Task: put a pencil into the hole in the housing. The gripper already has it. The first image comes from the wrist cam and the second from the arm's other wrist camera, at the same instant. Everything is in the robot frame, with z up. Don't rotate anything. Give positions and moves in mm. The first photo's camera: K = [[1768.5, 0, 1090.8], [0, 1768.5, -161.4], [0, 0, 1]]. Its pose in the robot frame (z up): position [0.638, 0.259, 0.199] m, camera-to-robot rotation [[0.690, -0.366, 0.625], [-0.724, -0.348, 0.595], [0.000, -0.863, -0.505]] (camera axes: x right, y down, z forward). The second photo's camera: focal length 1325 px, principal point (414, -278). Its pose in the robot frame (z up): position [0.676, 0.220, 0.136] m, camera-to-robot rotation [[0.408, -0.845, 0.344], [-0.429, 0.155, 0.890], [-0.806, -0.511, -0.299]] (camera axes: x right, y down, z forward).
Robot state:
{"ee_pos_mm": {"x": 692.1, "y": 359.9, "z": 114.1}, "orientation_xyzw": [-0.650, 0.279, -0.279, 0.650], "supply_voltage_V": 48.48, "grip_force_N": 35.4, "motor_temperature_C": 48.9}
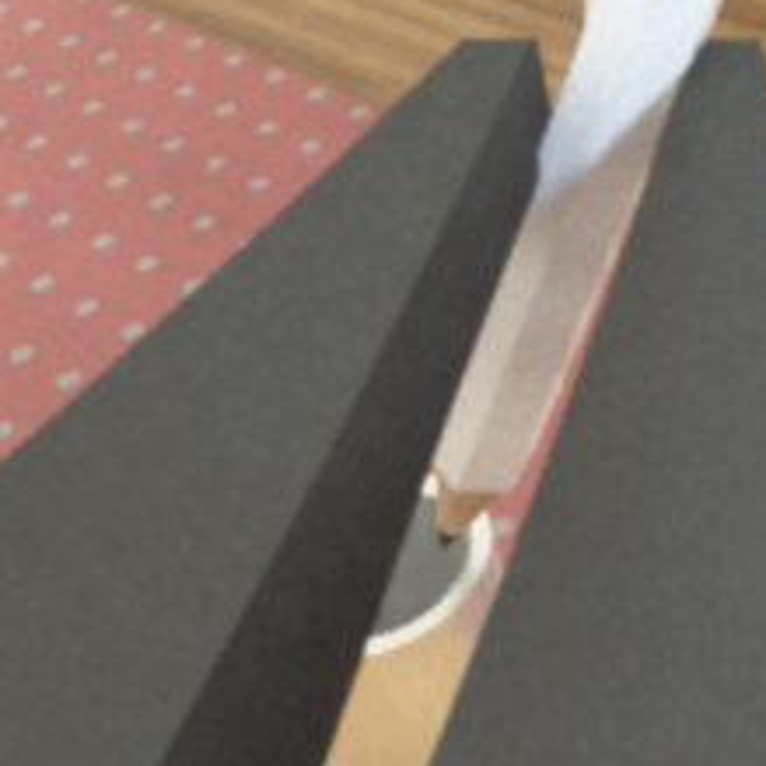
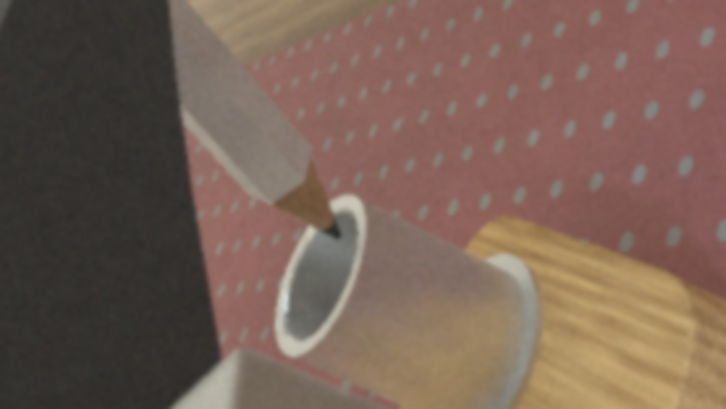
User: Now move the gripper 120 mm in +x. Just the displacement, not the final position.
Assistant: {"x": 120.0, "y": 0.0, "z": 0.0}

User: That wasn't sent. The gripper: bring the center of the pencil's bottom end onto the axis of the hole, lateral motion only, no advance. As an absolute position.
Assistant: {"x": 687.4, "y": 363.6, "z": 114.1}
